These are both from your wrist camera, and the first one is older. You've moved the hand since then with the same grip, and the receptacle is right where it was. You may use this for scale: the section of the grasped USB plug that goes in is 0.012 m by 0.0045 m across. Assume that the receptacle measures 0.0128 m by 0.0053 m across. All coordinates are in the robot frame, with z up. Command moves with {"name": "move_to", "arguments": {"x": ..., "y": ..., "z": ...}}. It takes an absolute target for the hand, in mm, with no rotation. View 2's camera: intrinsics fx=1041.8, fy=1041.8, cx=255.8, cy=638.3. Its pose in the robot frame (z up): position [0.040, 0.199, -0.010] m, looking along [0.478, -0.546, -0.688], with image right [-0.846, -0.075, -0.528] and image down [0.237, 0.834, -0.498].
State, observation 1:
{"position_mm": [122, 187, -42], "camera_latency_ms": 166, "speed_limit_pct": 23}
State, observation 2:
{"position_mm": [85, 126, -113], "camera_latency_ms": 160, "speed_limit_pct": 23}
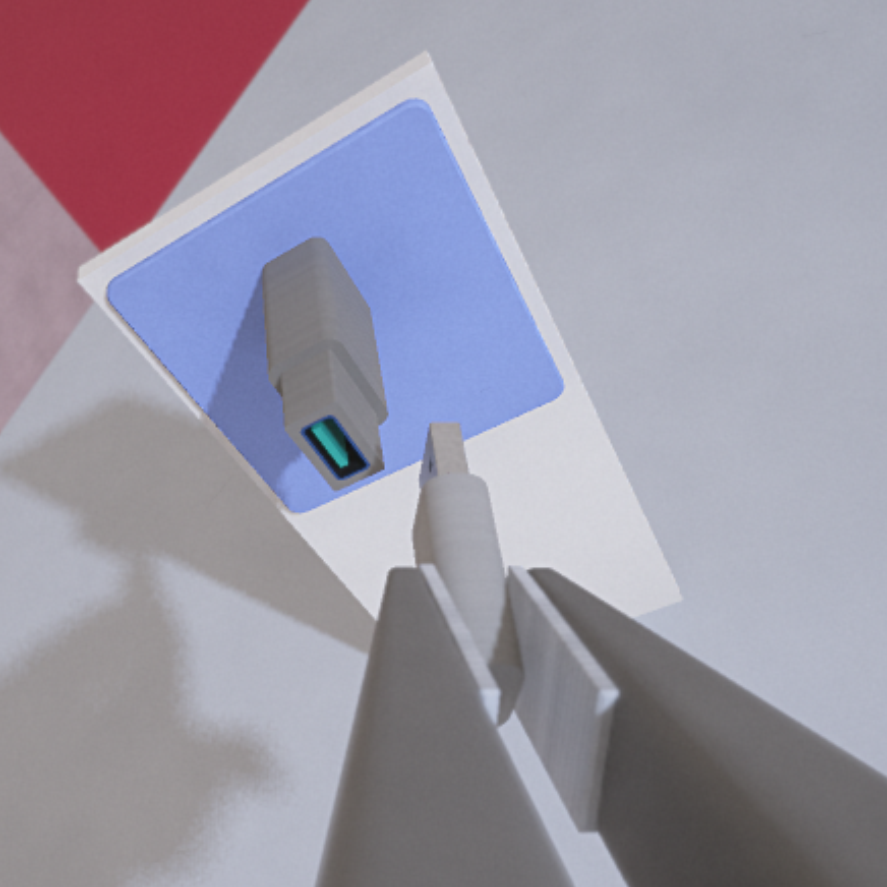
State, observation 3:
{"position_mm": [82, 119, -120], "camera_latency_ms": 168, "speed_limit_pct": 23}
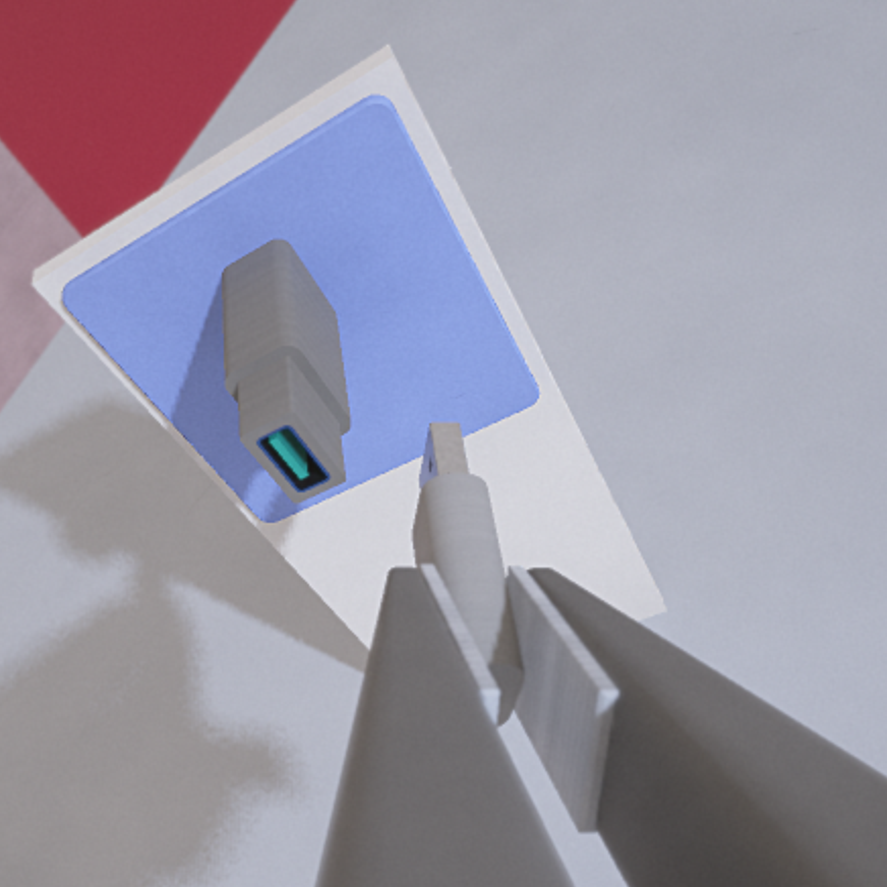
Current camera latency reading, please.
168 ms
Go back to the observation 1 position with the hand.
{"name": "move_to", "arguments": {"x": 122, "y": 187, "z": -42}}
